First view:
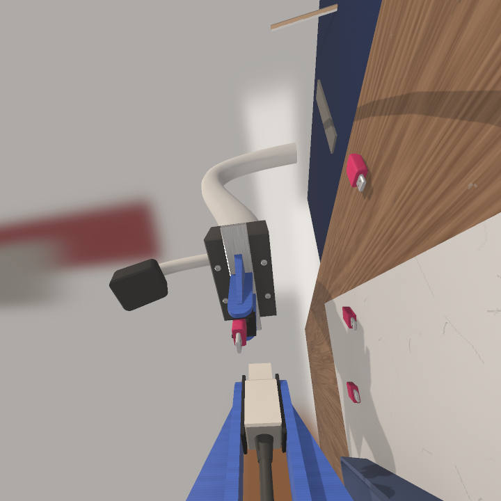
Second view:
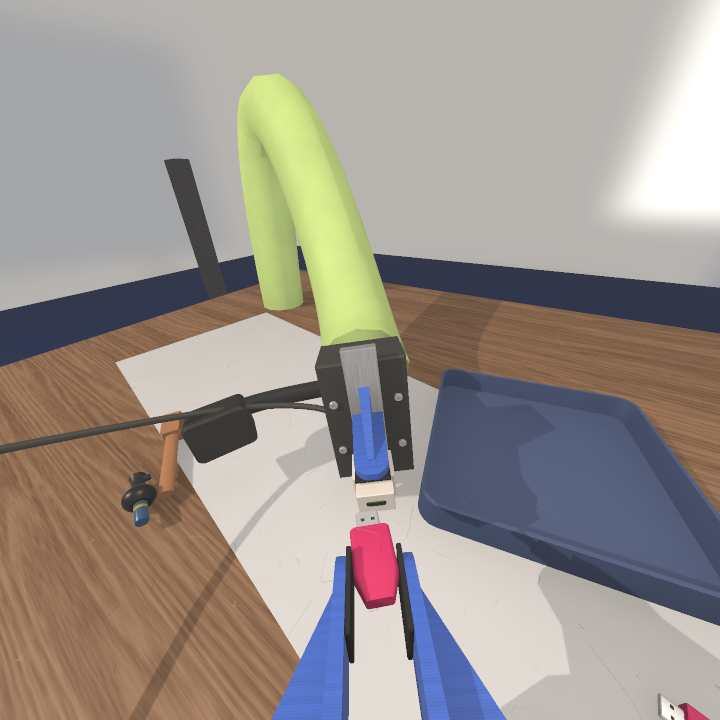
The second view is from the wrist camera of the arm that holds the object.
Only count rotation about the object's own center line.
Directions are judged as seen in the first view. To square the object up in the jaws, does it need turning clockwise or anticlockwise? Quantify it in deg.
0.0°

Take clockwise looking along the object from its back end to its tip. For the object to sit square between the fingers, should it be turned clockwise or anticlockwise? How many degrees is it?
0.0°

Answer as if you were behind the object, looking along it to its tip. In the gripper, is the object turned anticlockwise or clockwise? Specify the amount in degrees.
0.0°
